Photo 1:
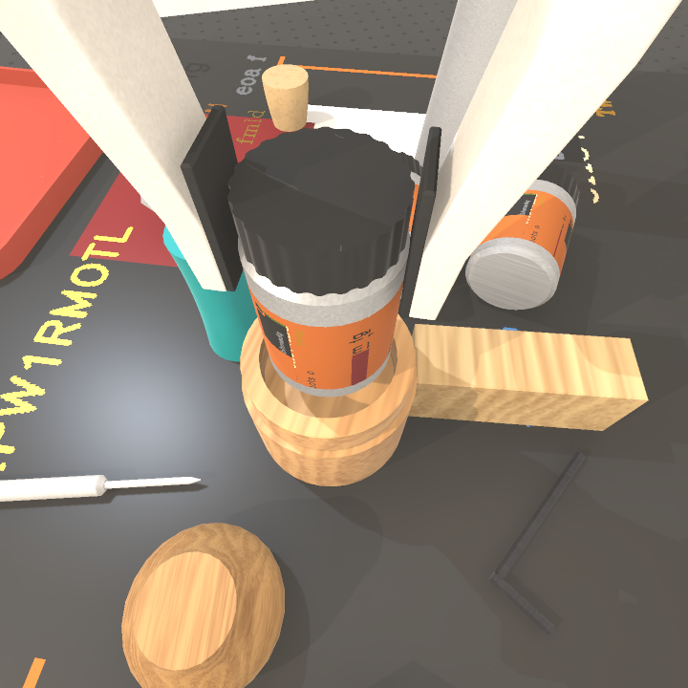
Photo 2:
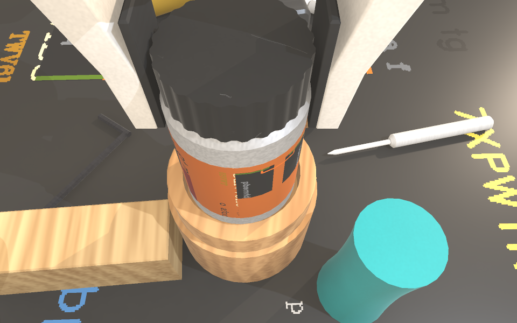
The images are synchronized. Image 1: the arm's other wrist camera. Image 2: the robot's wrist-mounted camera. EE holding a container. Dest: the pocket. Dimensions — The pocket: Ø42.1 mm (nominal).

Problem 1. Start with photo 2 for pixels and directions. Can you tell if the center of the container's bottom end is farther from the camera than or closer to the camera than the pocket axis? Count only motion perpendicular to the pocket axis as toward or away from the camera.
Closer
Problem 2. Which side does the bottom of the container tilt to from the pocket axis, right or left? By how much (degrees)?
0°
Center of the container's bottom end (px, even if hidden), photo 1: [330, 343]
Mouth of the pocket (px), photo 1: [328, 352]
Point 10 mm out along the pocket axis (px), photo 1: [327, 335]
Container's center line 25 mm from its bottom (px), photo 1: [327, 294]
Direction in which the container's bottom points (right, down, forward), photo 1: [0.00, 0.51, 0.86]
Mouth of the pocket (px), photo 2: [241, 168]
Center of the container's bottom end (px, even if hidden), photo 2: [241, 176]
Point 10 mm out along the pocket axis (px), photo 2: [240, 153]
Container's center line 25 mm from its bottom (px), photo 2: [238, 135]
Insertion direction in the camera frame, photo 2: [0.00, 0.51, 0.86]
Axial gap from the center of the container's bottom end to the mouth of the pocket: 0.2 mm
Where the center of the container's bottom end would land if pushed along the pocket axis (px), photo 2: [241, 176]
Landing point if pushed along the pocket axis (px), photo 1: [330, 344]
